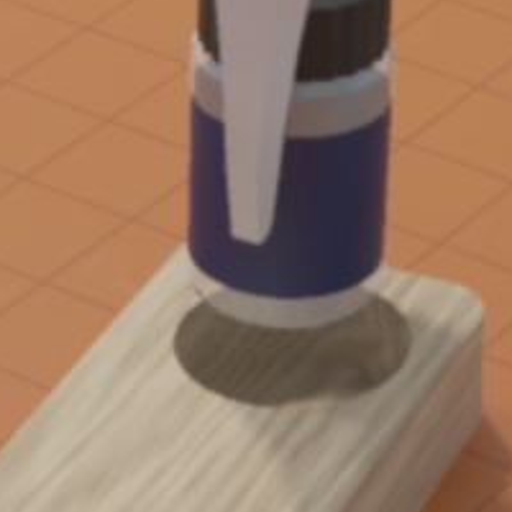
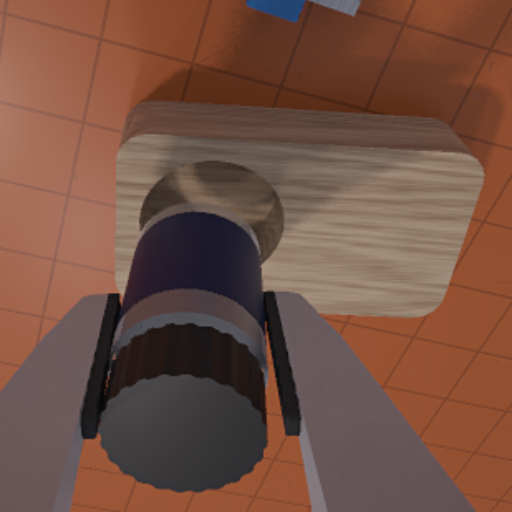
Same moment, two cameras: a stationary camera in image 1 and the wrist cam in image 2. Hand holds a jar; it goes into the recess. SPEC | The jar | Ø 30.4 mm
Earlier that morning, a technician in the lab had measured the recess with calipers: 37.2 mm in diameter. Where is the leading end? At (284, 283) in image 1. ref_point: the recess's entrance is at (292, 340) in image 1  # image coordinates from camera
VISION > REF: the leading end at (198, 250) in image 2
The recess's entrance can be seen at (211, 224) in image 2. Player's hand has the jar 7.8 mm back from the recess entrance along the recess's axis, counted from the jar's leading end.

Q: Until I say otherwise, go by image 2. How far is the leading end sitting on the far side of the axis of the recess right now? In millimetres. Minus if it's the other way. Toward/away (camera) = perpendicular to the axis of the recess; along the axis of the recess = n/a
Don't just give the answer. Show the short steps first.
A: Image 2: leading end at (198, 250), recess at (211, 224)
Image 1: leading end at (284, 283), recess at (292, 340)
Let g be the gap along the axis, d the offset away from image 2's camera, and s the offset to the right in image 2
s ≈ -3.6 mm
In image 2 it looks 6.4 mm out along the axis: 0.56 g + 0.83 d + 0.02 s = 6.4
In image 1 it looks 8.8 mm out along the axis: 0.83 g + 0.19 d - 0.53 s = 8.8
Solving: g = 7.7 mm, d = 2.6 mm
So: 2.6
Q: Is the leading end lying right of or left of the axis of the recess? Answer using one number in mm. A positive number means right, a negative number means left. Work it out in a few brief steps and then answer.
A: Leading end at (198, 250), recess at (211, 224)
Gap along the axis ≈ 7.8 mm
Pushed straight in, it lands at (198, 232)
Its miss has a component of 13.9 px left
Scale that way ≈ 3.88 px/mm
Offset = 13.9 / 3.88 = 3.6 mm
So: -3.6
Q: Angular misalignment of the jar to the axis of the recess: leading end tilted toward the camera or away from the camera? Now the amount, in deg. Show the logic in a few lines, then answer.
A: Leading end at (198, 250)
50 mm back along its center line: (184, 413)
If it were straight, that would be at (199, 420)
The difference has a component of 7.1 px toward the camera
At about 3.84 px/mm, that's 7.1 / 3.84 = 1.8 mm
Its tail end leans asin(1.8 / 50) = 2° that way, so its leading end points away from the camera
So: 2° away
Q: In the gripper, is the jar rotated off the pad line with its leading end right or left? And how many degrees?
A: 3° right
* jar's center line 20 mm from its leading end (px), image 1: (288, 171)
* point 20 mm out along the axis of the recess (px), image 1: (290, 231)
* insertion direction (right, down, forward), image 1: [-0.02, 0.82, 0.58]
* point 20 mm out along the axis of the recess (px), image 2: (213, 274)
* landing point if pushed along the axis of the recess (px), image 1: (285, 325)
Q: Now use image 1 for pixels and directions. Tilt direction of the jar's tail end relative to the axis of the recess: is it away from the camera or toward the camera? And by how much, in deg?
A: 2° away
